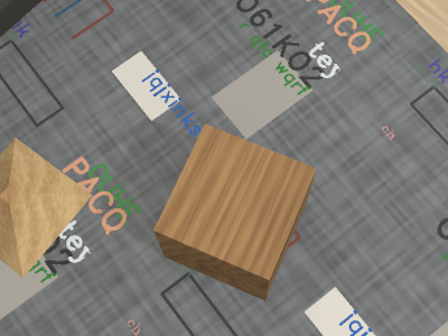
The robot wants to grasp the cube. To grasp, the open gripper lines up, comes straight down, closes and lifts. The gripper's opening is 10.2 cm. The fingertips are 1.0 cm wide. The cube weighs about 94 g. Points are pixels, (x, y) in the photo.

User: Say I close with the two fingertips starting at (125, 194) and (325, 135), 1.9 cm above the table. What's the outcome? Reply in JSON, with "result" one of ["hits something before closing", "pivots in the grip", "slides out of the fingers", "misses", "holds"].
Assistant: {"result": "slides out of the fingers"}
